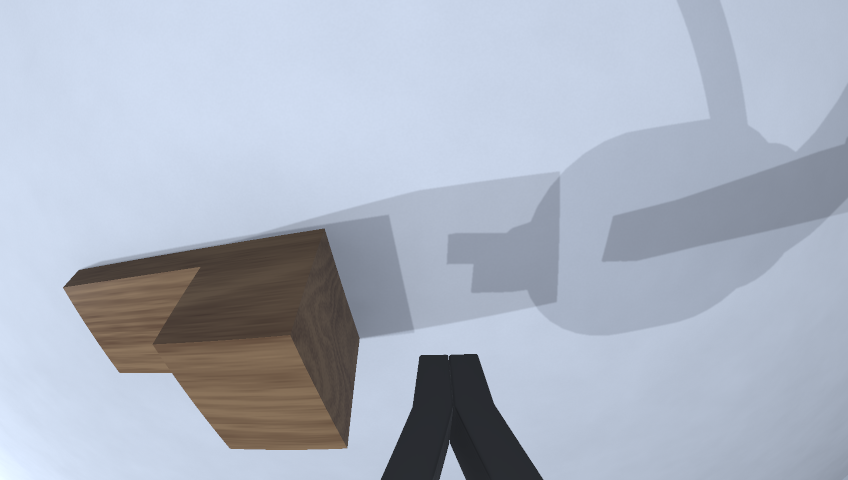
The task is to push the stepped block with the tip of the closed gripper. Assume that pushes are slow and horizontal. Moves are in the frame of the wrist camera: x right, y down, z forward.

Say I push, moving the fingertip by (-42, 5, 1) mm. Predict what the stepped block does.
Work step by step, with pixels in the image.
The push goes from (447, 377) to (302, 387).
In the image, it goes mostly left.
The center of mass is at (228, 334). Projected to the push's height, it's at (204, 389).
The push's line passes through the center of mass.
Pushing left, through the center of mass, slides it with almost no turn.
Answer: It slides along with almost no turn.

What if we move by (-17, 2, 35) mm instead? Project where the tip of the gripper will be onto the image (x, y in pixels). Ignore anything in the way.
(394, 352)
